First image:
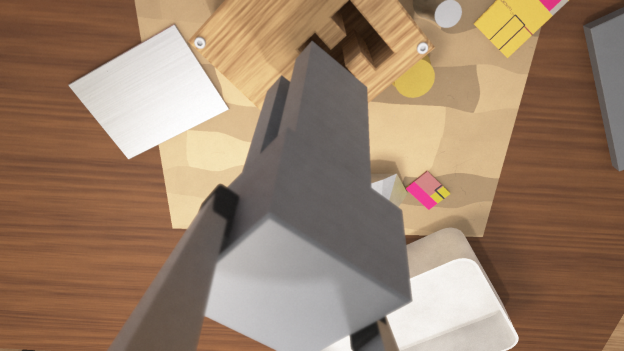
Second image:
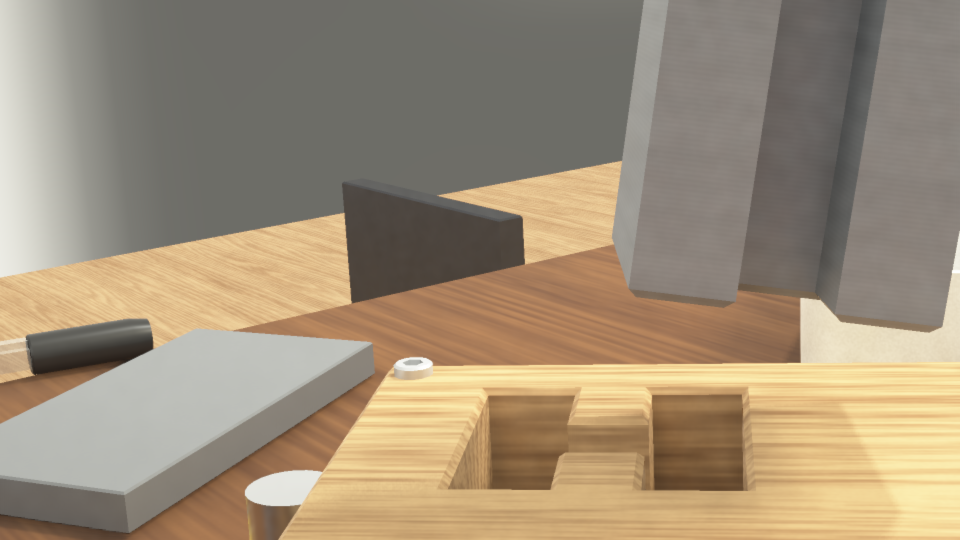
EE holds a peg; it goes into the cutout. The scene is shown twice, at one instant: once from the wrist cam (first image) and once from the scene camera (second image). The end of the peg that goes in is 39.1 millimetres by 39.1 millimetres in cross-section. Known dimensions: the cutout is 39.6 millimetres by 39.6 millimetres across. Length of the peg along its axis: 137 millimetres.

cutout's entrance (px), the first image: (345, 51)
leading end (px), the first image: (316, 88)
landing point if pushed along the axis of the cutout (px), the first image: (316, 75)
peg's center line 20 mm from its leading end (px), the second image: (782, 141)
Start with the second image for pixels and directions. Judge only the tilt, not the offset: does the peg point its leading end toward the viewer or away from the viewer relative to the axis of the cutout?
toward
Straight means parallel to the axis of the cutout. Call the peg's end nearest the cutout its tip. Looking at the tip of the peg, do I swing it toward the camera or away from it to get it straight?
Away
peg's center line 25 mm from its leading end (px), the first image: (313, 112)
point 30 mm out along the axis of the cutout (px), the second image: (596, 229)
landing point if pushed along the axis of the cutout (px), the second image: (761, 436)
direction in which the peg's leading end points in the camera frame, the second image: [-0.12, 0.98, 0.19]
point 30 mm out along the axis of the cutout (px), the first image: (349, 66)
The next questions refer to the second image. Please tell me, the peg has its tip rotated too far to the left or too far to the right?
Too far to the left.
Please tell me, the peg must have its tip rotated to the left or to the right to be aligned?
To the right.
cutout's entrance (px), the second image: (604, 433)
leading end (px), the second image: (760, 286)
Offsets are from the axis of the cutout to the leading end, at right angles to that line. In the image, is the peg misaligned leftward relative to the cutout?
No
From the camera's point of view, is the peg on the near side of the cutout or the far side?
The near side.
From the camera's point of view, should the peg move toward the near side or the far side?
Toward the far side.
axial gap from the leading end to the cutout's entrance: 22 mm
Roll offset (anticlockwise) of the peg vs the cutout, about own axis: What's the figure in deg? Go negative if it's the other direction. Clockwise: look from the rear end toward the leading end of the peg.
6
